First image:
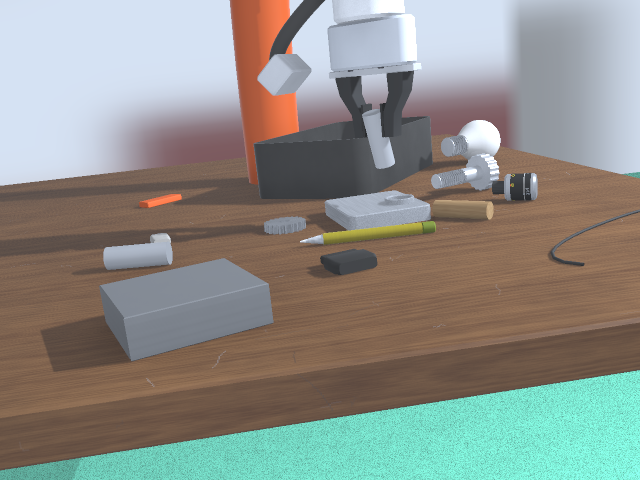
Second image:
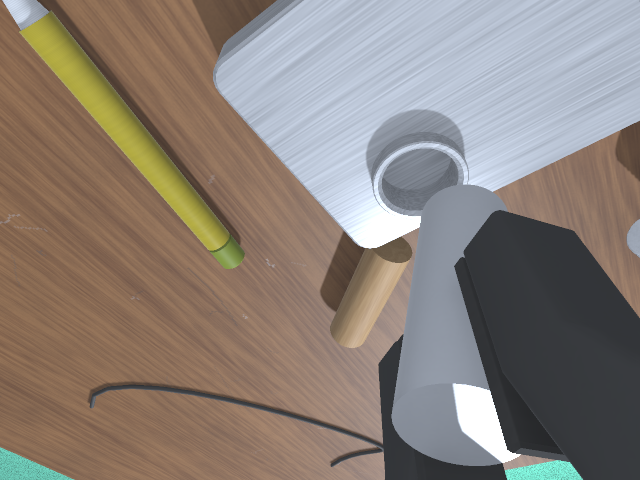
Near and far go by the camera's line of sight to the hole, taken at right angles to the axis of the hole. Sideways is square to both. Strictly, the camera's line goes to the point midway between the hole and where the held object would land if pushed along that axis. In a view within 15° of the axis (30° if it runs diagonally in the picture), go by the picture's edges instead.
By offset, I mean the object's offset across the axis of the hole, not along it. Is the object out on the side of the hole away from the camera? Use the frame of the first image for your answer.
Yes
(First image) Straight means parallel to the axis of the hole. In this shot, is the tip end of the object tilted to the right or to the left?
It's tilted to the right.
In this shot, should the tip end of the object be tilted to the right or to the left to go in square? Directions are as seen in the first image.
It should be tilted to the left.
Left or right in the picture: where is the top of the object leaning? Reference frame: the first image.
Left
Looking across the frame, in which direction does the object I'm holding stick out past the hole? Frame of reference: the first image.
To the left.
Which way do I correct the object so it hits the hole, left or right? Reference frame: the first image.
right
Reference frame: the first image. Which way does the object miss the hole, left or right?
left
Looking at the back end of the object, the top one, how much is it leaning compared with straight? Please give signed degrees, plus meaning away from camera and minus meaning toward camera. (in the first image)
-12°
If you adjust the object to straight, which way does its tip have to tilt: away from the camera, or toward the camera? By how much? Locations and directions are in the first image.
Toward the camera, 12 degrees
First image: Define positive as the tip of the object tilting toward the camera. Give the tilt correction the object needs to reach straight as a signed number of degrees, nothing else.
12
